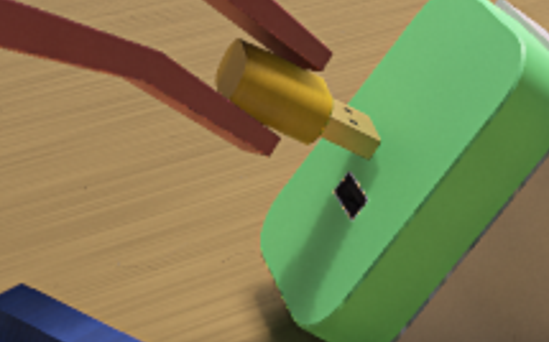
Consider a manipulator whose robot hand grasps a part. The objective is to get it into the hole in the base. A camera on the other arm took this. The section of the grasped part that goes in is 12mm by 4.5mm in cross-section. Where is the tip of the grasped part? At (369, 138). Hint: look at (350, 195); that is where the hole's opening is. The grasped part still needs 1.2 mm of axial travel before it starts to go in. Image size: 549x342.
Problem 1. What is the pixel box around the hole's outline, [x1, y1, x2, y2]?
[334, 172, 367, 220]
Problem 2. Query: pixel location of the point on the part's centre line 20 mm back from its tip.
(279, 94)
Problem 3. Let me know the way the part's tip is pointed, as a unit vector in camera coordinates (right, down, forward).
[0.85, 0.39, 0.34]
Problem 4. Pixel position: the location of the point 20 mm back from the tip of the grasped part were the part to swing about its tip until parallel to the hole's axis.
(289, 87)
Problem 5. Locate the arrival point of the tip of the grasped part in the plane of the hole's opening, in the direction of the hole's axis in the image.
(374, 141)
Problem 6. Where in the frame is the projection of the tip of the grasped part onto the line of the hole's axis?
(346, 192)
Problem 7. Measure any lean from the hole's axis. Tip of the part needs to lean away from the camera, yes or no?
Yes
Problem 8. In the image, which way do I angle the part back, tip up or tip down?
Tip down
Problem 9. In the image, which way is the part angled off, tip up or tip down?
Tip up
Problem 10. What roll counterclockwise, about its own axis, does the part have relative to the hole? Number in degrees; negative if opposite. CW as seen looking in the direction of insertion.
-2.6
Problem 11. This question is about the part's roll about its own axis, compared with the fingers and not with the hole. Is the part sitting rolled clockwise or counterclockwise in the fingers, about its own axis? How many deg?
24.9° clockwise
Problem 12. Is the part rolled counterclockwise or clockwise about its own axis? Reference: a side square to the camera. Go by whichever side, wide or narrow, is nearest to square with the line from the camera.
clockwise
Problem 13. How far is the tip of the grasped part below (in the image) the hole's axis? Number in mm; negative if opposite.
-11
